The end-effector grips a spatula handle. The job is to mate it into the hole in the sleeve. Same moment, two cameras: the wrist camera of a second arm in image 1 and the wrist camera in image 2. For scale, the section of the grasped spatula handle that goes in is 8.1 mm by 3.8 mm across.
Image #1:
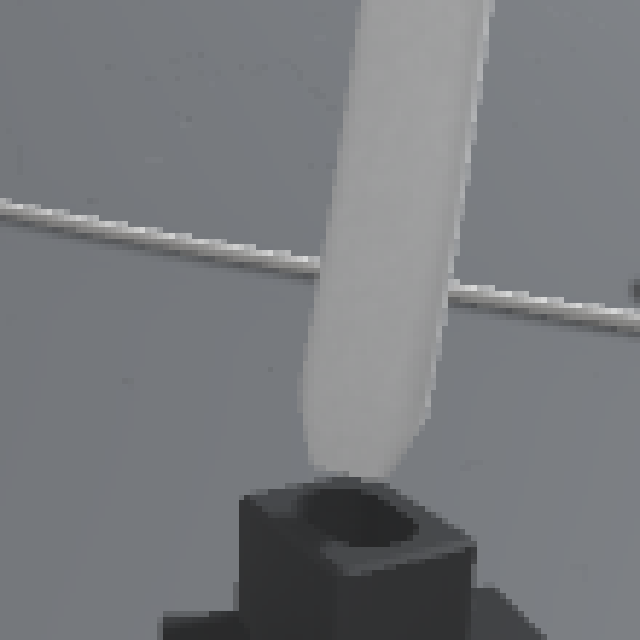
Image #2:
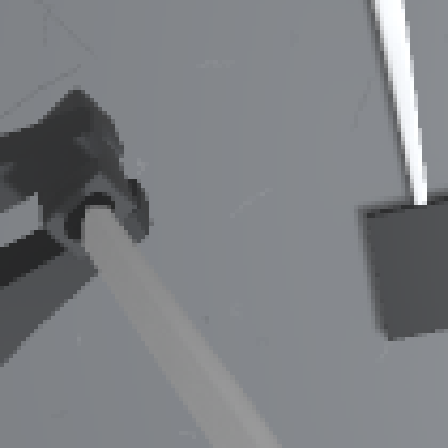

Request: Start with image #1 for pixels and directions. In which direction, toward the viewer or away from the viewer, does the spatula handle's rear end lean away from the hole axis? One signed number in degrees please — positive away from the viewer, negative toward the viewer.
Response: +9
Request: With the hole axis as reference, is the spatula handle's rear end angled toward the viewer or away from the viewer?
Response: Away
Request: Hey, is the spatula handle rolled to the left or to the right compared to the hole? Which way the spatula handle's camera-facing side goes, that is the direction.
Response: Right
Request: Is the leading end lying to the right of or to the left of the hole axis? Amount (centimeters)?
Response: 0.04 cm left
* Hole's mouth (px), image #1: (354, 516)
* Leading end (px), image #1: (349, 470)
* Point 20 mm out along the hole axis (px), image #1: (361, 189)
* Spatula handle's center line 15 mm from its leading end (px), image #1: (393, 221)
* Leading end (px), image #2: (91, 219)
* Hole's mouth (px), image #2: (89, 216)
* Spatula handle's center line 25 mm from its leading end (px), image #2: (136, 287)
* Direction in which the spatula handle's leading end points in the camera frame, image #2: [-0.32, -0.16, 0.93]
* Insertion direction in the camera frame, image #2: [-0.14, -0.05, 0.99]
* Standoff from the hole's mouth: 0.29 cm
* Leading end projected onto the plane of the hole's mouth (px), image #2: (89, 214)
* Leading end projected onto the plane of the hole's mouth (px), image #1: (347, 515)
